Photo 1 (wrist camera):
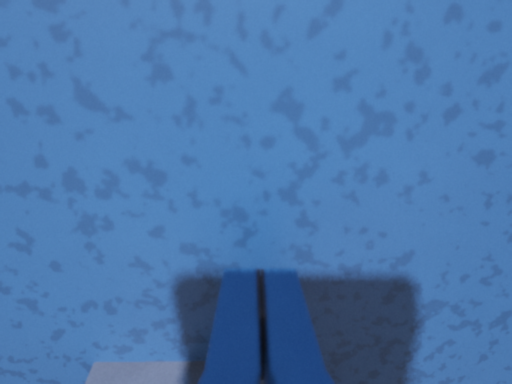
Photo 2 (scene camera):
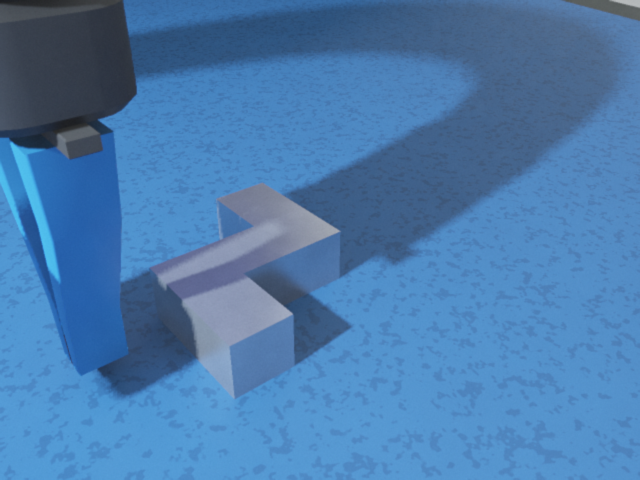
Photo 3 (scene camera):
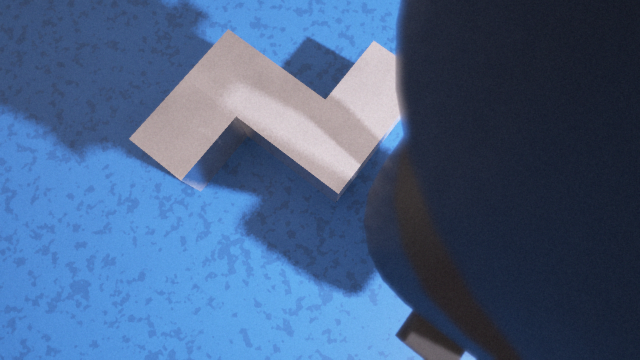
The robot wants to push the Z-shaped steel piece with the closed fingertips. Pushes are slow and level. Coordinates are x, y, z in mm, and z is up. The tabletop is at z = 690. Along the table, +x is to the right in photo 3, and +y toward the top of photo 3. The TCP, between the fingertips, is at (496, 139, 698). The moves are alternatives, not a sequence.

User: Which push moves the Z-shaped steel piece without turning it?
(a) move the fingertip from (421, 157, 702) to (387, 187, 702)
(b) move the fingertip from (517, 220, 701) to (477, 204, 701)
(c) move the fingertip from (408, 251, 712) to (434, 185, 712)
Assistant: (b)

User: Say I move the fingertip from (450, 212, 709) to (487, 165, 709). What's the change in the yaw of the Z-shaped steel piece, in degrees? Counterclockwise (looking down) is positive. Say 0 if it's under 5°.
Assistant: -35

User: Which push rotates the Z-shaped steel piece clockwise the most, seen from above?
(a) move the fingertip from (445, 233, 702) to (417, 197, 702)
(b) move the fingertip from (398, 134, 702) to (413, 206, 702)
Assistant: (b)
